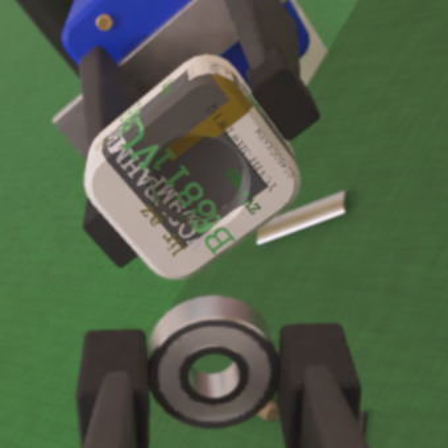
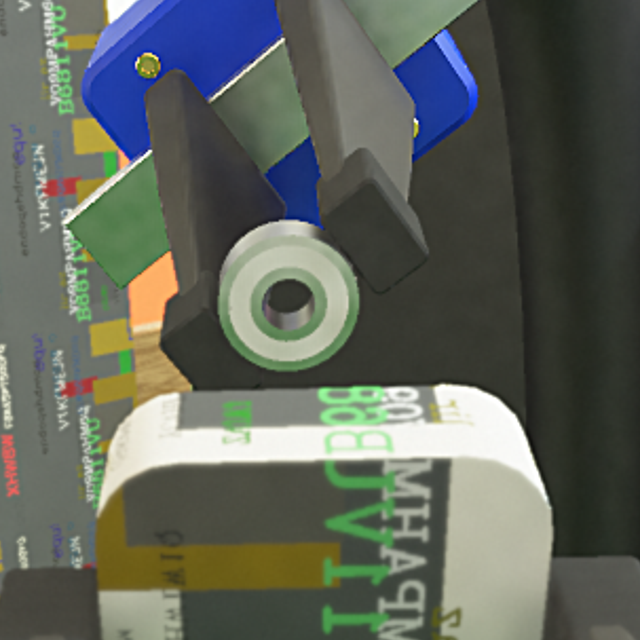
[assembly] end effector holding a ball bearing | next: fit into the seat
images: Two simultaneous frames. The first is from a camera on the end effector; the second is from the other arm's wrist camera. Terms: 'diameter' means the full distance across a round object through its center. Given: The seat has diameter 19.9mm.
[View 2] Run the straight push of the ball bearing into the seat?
Yes. It's lined up and straight, so slide it straight in.
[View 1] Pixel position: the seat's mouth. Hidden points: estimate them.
(198, 184)
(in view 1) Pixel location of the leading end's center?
(211, 353)
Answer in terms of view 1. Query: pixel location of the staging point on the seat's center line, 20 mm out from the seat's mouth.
(201, 222)
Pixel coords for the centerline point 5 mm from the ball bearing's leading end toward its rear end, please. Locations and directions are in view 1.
(213, 370)
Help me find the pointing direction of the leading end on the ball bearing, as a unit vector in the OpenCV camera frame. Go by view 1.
[0.00, -0.57, 0.82]
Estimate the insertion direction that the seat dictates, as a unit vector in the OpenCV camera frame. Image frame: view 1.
[0.01, -0.58, 0.82]
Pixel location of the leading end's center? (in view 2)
(288, 304)
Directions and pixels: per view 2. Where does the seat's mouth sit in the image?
(303, 552)
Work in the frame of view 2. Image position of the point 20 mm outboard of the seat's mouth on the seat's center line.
(297, 463)
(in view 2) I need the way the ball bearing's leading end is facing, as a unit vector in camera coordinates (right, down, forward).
[-0.02, 0.57, -0.82]
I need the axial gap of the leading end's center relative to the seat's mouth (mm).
69.3
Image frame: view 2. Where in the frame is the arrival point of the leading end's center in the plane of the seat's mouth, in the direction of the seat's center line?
(302, 552)
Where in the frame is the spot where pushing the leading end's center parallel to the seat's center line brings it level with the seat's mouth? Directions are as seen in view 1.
(198, 183)
